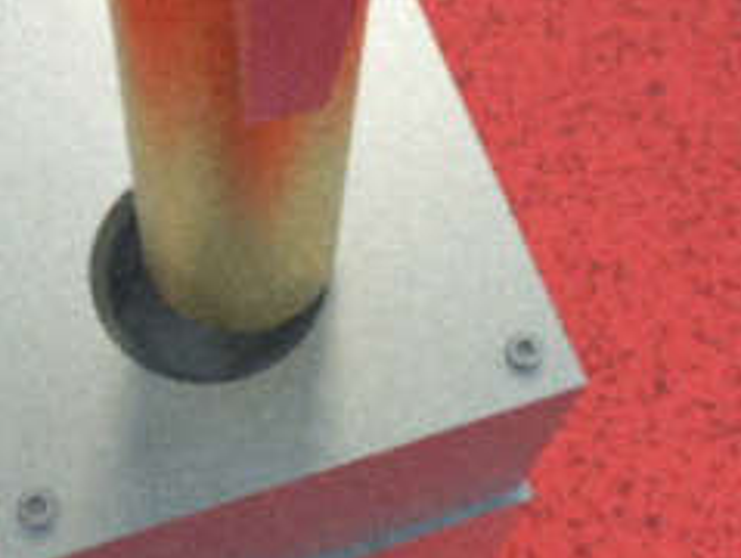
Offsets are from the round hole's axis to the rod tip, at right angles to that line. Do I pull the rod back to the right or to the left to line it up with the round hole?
left

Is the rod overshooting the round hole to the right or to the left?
right

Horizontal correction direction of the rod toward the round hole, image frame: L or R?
L

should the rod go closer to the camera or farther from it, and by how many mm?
closer to the camera, 3 mm
